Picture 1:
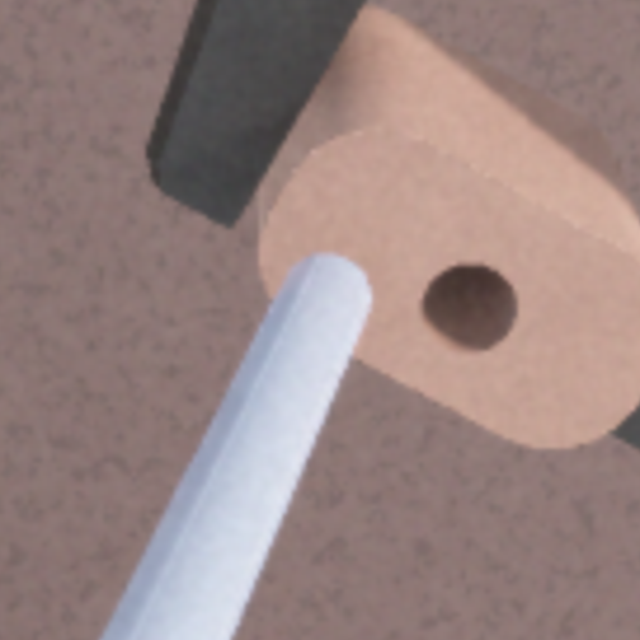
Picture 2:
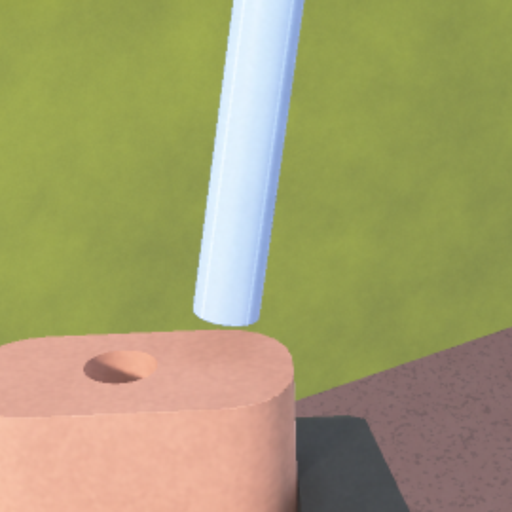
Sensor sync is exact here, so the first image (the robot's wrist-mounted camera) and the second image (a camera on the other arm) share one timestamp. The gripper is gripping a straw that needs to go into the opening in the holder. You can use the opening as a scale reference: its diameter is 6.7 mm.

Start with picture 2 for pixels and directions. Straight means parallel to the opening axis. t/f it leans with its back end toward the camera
false

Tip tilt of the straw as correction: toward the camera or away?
As correction, the tip should be tilted 3° away from the camera.

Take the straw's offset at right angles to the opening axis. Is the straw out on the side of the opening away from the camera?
Yes

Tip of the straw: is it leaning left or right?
Left.

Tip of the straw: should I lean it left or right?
Right.

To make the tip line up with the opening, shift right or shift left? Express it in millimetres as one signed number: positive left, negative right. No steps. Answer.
9.8

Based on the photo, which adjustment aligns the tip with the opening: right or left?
Left
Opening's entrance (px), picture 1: (469, 308)
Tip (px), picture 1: (326, 296)
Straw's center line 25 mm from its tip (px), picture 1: (267, 422)
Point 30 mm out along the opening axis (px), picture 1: (503, 480)
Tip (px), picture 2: (226, 313)
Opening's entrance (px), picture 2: (120, 366)
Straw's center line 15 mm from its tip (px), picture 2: (247, 155)
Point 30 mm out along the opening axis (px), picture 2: (100, 40)
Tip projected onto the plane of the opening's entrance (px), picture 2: (227, 347)
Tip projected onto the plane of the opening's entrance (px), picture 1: (324, 279)
